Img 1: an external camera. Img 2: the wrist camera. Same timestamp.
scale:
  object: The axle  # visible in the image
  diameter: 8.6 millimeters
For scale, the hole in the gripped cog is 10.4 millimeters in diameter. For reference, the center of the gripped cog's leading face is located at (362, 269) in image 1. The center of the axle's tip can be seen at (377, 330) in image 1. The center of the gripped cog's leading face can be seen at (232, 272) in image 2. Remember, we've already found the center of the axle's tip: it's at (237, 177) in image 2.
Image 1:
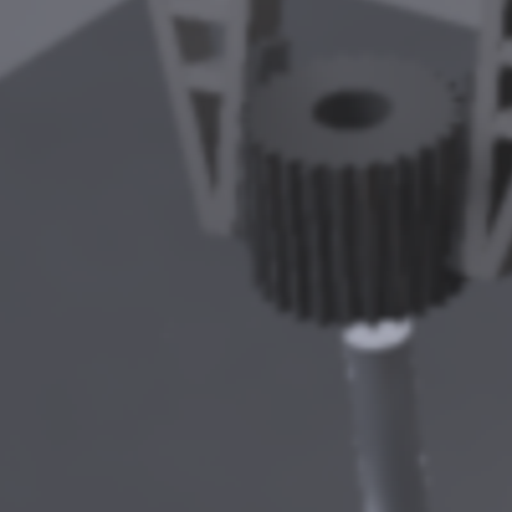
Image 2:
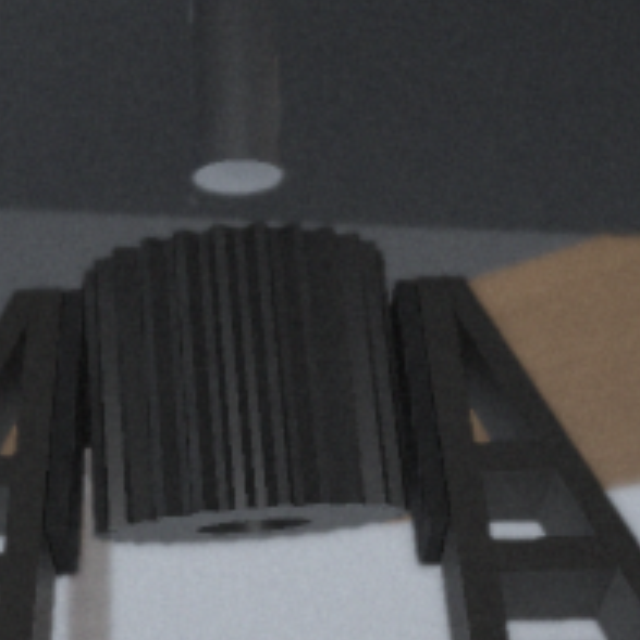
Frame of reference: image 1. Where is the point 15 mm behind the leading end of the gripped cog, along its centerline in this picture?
(356, 170)
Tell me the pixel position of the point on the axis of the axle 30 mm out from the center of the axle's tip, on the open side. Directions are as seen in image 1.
(355, 129)
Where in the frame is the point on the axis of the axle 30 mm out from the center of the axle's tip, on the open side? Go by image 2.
(247, 486)
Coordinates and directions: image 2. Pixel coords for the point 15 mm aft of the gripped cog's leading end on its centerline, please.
(245, 427)
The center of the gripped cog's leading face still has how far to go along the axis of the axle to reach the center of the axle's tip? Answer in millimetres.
9.4 mm
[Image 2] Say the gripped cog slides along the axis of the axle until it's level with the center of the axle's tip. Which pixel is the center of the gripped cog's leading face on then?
(229, 179)
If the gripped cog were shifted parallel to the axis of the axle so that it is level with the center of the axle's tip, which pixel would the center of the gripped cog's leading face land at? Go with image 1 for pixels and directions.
(369, 331)
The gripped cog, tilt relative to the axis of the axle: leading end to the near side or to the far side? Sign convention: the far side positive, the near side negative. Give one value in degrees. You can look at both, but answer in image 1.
2
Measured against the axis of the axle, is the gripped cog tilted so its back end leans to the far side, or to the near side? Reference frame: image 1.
near side
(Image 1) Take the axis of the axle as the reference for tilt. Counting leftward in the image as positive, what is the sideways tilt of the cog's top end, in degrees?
-2°
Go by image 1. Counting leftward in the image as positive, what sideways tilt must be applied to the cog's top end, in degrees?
2°
